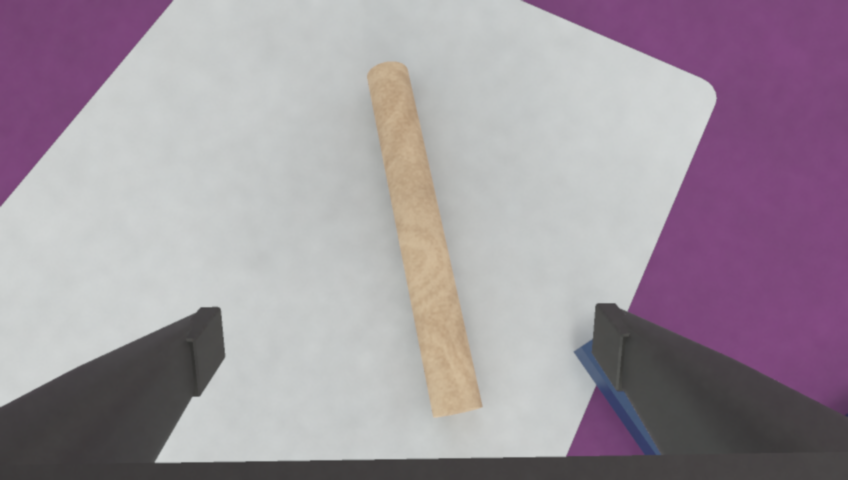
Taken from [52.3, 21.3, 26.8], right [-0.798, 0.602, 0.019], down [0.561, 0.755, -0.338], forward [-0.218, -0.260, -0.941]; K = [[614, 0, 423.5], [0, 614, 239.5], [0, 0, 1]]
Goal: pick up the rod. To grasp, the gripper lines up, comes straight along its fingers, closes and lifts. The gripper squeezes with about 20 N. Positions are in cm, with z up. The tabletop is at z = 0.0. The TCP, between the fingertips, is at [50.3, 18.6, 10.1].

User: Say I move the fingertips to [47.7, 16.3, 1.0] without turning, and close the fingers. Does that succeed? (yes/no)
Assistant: yes

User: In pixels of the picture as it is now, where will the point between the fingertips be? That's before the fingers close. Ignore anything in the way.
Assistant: [428, 293]
